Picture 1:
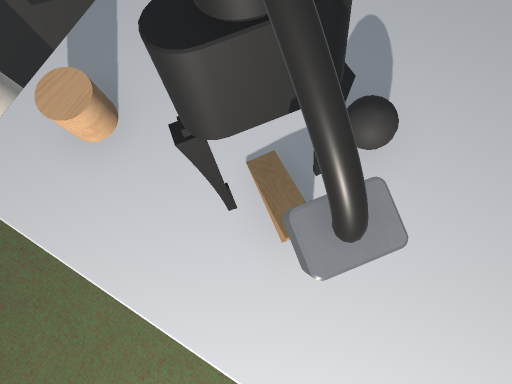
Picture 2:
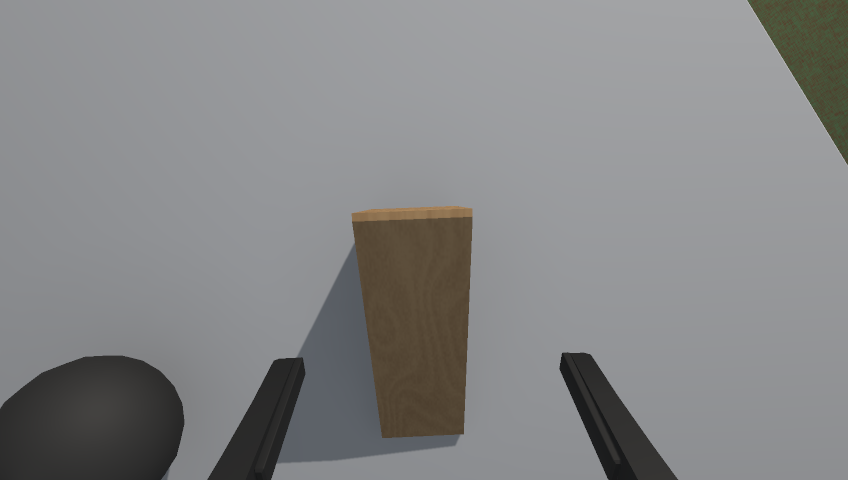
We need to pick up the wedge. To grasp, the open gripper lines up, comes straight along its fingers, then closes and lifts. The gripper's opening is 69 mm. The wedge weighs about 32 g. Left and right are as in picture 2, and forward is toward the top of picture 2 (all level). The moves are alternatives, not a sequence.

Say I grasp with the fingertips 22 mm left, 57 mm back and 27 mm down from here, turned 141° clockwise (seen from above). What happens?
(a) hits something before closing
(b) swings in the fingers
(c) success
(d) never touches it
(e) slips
a

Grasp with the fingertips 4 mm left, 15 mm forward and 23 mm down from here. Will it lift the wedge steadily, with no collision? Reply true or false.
true

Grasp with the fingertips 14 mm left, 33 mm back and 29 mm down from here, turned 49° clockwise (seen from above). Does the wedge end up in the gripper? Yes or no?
No

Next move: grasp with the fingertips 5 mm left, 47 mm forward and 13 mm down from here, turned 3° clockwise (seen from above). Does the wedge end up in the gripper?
Yes

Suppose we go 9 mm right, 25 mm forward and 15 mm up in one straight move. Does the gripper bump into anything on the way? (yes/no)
no

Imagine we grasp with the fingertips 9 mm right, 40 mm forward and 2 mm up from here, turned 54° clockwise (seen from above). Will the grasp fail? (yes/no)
yes

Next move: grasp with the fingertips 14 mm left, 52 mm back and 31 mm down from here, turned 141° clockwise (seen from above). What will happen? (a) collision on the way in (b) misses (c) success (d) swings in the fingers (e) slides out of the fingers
a

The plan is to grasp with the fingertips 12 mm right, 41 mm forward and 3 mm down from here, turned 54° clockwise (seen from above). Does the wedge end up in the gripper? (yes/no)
no

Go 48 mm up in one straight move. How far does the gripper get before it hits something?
All the way

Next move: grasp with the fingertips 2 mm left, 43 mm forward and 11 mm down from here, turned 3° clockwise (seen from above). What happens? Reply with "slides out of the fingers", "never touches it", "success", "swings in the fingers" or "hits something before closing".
success
